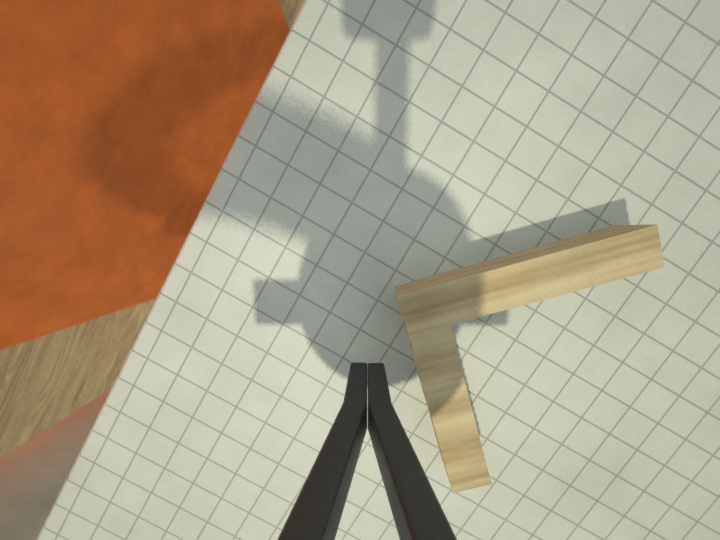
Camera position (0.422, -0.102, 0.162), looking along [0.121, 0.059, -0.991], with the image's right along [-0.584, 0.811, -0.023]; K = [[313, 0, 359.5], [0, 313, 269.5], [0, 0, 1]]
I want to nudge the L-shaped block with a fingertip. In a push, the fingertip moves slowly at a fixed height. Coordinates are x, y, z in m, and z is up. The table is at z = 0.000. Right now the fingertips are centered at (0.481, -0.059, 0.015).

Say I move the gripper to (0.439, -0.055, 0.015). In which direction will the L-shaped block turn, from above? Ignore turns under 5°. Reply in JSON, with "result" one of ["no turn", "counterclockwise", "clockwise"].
{"result": "clockwise"}

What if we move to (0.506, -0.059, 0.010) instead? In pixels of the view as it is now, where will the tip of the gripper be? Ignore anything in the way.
(339, 407)

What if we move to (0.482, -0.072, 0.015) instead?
(344, 363)

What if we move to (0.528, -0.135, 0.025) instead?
(177, 370)

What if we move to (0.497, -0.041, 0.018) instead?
(377, 424)

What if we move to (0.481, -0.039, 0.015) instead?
(398, 398)
